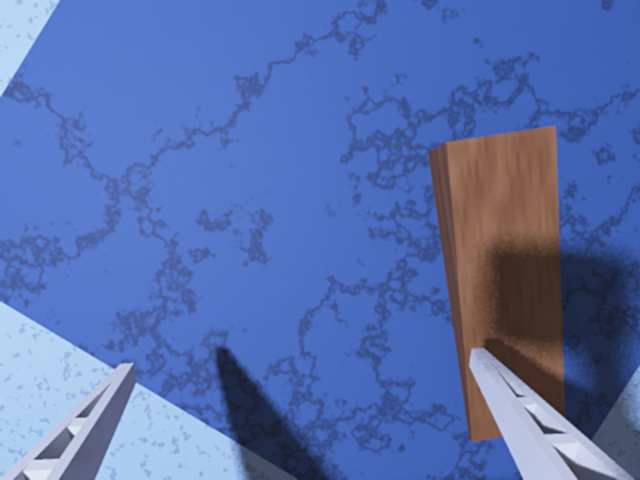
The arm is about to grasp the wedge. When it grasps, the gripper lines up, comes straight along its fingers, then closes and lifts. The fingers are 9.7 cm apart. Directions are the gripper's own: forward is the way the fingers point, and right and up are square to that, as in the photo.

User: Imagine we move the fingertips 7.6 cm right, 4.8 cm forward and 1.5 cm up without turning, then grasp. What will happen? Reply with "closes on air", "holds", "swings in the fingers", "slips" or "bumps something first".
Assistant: holds

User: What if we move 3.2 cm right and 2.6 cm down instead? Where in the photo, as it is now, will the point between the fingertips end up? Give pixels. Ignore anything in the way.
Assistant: [408, 427]

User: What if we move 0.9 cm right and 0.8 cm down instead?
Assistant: [335, 385]

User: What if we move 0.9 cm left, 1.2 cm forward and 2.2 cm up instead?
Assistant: [272, 280]

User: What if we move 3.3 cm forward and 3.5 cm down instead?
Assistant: [306, 384]

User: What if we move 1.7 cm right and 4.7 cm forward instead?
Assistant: [345, 285]

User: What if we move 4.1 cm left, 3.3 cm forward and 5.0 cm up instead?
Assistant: [167, 172]

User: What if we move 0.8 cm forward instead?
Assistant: [304, 347]

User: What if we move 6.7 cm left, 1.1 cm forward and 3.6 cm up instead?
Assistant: [58, 244]
